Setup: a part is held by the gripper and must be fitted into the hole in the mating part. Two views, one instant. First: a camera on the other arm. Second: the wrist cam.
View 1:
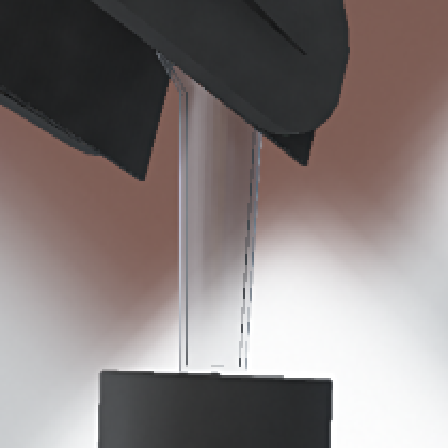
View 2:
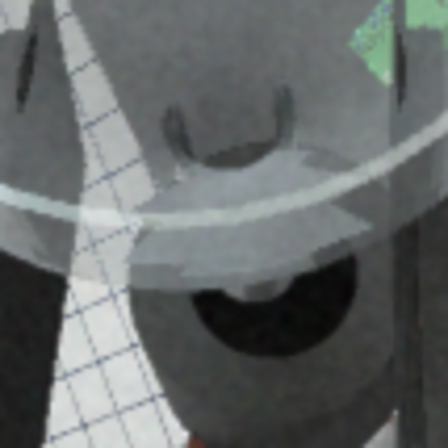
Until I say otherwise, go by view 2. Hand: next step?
It's lined up and straight, so guide it straight in.
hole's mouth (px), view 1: [217, 374]
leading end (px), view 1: [213, 372]
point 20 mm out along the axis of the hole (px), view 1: [222, 209]
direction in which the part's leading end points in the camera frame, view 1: [-0.03, 1.00, 0.03]
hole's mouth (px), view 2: [273, 274]
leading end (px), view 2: [254, 260]
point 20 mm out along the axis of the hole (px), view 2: [262, 200]
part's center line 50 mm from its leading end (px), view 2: [212, 23]
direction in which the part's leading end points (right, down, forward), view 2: [0.02, 0.46, 0.89]
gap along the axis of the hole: 0.2 mm
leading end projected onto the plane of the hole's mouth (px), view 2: [254, 261]
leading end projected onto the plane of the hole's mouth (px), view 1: [212, 373]
